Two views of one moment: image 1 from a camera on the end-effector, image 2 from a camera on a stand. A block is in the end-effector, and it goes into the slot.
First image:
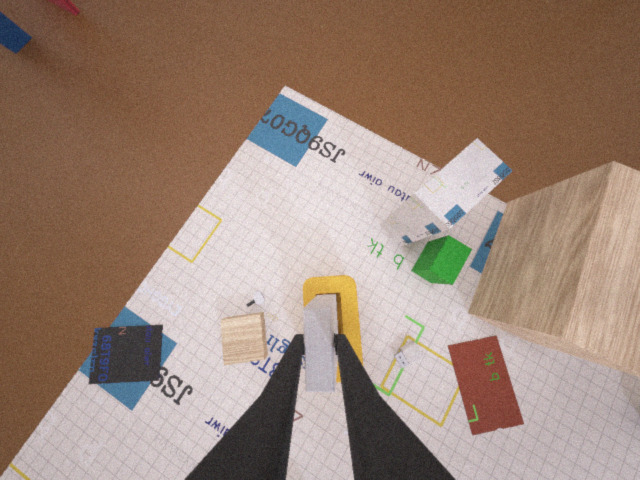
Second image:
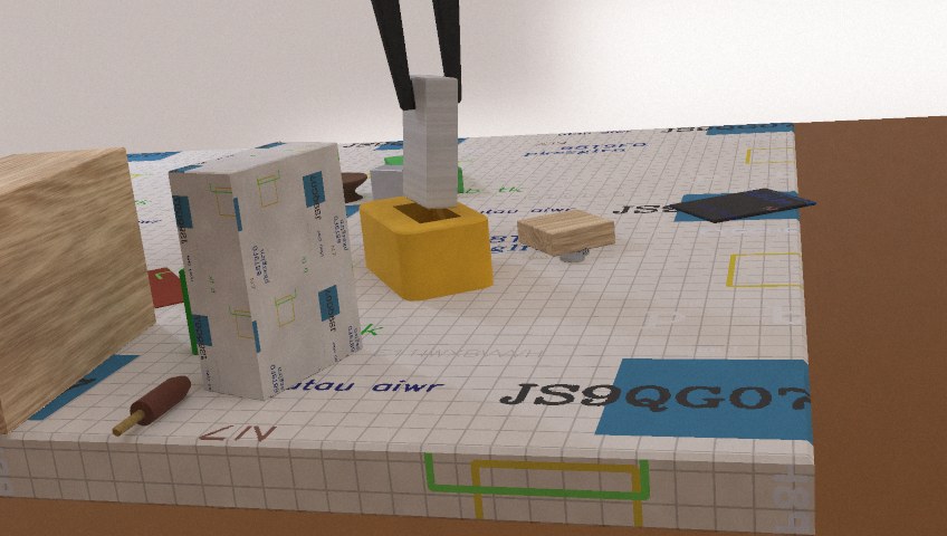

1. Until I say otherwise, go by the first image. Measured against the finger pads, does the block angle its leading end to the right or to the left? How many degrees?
right, 7°
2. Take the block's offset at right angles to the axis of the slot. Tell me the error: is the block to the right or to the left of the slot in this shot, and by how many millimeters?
To the left, 2 millimeters
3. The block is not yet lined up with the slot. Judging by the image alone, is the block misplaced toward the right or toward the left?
Toward the left
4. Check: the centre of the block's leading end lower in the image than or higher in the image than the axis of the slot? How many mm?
higher, 2 mm
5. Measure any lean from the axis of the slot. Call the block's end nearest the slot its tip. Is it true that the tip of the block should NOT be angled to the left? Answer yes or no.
no
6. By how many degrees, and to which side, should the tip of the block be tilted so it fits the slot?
6° to the left
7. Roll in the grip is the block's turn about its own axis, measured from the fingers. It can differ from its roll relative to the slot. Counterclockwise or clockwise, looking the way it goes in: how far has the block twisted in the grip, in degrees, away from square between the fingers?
counterclockwise, 3 degrees
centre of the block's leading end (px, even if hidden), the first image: [327, 320]
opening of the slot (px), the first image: [329, 322]
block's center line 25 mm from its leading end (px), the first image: [325, 328]
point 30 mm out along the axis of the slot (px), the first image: [331, 331]
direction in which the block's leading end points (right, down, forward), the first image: [0.12, 0.13, 0.98]
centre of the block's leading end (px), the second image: [429, 202]
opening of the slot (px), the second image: [425, 211]
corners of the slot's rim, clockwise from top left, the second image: [392, 206], [431, 200], [461, 216], [420, 223]
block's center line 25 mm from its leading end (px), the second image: [429, 157]
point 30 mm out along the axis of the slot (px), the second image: [420, 157]
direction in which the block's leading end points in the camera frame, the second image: [-0.01, 0.98, 0.21]
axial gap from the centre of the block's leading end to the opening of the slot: 5 mm
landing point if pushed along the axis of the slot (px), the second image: [430, 211]
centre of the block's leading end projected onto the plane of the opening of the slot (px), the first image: [327, 319]
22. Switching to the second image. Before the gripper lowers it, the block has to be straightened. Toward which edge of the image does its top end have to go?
Left
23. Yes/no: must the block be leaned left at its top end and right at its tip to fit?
yes
